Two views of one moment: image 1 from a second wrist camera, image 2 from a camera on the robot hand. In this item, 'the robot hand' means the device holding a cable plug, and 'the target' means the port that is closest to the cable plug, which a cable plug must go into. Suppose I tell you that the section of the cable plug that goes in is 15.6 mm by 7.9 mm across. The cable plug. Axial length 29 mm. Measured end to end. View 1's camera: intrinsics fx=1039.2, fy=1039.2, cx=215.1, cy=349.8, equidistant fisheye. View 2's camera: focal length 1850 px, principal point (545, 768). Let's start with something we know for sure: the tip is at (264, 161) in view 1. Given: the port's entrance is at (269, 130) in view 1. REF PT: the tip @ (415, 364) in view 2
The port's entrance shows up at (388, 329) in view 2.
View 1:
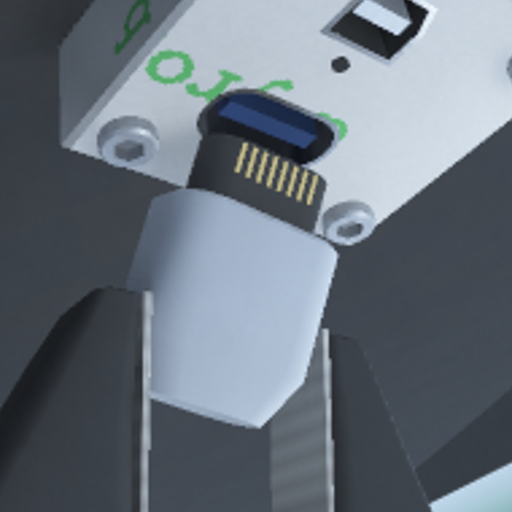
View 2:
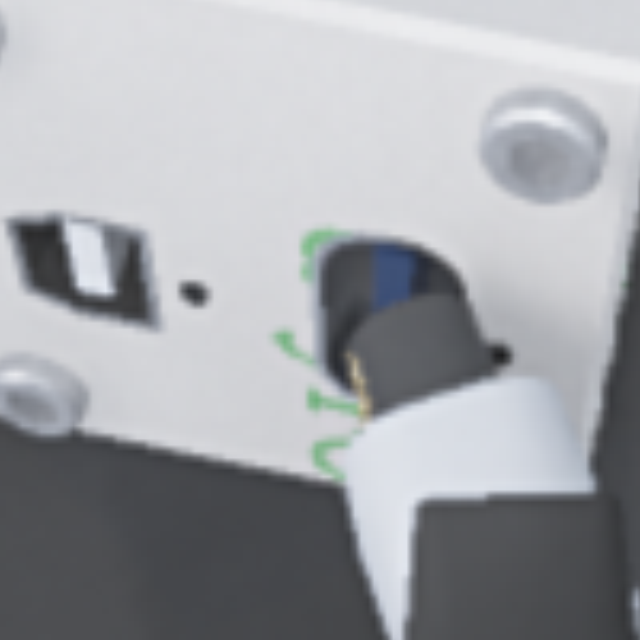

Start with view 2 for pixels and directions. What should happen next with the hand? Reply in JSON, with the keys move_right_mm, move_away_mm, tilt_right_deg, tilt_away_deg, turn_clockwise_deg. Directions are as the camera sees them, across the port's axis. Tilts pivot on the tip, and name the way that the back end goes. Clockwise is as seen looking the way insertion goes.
{"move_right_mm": -2.1, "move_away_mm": 0.9, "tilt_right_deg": -30, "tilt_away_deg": -2, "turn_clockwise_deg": 5}
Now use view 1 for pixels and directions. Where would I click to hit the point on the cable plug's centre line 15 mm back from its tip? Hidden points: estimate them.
(228, 285)
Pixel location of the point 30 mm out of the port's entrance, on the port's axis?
(311, 362)
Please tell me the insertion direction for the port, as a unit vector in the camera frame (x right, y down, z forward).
[-0.11, -0.87, 0.49]
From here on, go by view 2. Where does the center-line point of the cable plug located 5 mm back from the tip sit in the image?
(439, 433)
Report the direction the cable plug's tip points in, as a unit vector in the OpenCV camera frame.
[-0.33, -0.90, 0.28]
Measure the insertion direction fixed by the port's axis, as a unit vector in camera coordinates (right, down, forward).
[0.18, -0.89, 0.43]
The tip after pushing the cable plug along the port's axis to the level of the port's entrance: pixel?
(423, 331)
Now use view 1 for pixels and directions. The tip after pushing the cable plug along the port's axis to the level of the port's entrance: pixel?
(261, 143)
